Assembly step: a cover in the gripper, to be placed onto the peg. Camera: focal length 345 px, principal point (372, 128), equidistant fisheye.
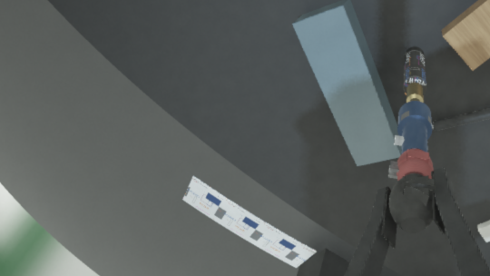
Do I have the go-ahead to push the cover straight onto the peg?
Yes. It's lined up and straight, so push it straight on.
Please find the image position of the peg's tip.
(414, 103)
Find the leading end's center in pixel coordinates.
(414, 114)
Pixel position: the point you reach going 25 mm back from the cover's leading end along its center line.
(414, 138)
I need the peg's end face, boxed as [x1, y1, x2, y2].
[409, 97, 420, 107]
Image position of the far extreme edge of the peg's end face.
(414, 107)
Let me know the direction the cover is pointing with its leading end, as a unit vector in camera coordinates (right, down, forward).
[0.11, -0.54, 0.84]
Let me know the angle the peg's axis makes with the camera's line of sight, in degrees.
28
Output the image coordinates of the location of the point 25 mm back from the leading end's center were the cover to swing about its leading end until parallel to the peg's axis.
(414, 138)
